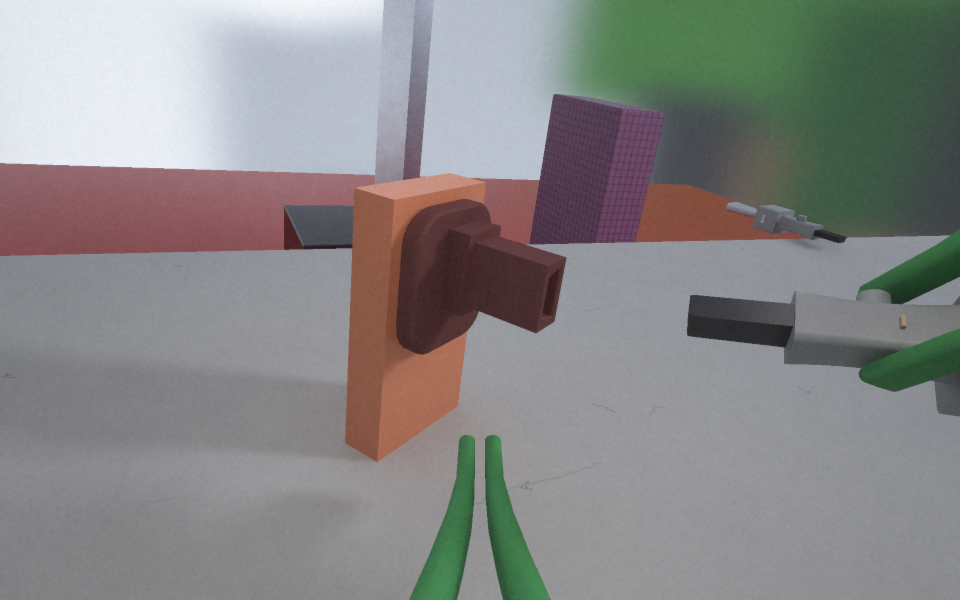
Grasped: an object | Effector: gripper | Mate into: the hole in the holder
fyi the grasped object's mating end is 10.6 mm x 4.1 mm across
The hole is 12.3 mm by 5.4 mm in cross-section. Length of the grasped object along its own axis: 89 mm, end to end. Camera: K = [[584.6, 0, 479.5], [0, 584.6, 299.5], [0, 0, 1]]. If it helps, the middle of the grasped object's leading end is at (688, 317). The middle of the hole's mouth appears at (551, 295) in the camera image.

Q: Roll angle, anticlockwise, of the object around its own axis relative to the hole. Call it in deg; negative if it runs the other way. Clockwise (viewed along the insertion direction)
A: 40
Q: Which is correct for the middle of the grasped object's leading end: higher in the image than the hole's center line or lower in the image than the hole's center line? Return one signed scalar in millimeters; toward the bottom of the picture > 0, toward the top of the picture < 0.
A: -5
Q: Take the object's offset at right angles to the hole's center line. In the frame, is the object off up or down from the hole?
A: up
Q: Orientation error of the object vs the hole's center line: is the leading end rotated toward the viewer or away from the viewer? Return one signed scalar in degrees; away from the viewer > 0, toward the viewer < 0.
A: -7
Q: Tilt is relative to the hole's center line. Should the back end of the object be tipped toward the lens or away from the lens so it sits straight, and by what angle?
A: Toward the lens, 7°
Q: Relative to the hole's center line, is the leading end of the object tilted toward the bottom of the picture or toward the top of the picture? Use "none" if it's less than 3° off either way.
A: Down
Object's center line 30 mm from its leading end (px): (862, 335)
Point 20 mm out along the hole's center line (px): (635, 324)
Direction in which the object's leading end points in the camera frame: [-0.93, -0.10, 0.36]
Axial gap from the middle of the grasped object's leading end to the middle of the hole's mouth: 29 mm
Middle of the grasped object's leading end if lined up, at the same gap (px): (680, 340)
